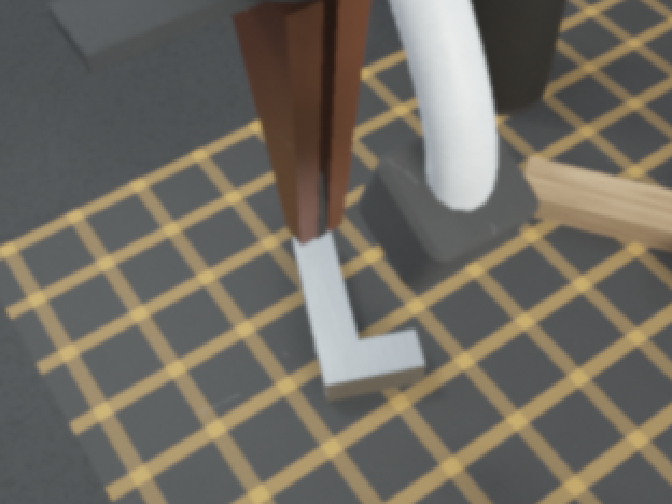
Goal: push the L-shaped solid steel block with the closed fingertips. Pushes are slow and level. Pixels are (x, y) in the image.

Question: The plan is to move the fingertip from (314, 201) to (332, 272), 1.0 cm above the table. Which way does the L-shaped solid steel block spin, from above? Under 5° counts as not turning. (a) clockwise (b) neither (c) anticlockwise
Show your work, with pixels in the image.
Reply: In the image, it goes mostly down.
The center of mass is at (343, 323).
The push's line passes through the center of mass.
Pushing down, through the center of mass, slides it with almost no turn.
Answer: b
